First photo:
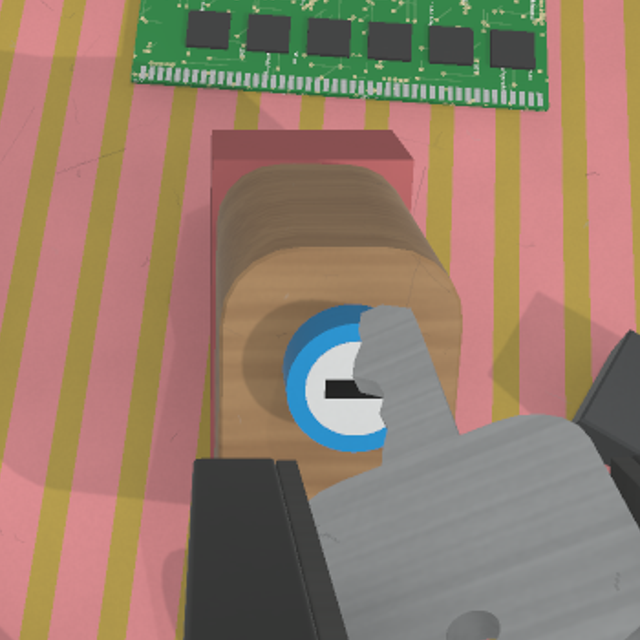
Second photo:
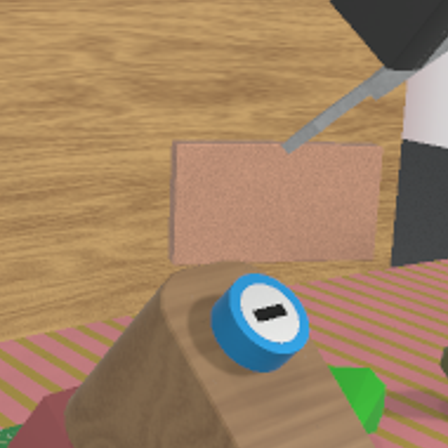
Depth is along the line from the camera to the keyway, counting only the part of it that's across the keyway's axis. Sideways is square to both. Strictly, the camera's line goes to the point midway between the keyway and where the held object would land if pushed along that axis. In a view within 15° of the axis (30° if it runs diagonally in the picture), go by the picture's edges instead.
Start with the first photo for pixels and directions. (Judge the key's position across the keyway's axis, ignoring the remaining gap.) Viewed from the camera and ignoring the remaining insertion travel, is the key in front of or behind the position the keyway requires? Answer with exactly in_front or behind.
in_front

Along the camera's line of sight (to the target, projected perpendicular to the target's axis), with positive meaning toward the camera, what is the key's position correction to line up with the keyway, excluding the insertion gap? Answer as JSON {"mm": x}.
{"mm": -20}

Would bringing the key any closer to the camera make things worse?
Yes

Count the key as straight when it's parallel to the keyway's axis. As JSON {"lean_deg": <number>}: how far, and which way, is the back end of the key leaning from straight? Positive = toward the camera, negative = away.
{"lean_deg": -9}

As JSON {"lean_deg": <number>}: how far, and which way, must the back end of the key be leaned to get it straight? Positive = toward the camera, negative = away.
{"lean_deg": 9}

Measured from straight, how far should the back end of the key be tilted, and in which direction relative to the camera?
9°, toward the camera

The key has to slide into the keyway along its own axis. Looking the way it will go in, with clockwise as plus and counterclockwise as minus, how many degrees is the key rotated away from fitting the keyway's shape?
-26°

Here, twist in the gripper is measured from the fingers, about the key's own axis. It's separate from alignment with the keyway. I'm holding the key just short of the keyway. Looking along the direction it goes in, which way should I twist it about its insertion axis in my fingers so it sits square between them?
Clockwise

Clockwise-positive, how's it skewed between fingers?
-26°

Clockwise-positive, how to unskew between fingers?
+26°
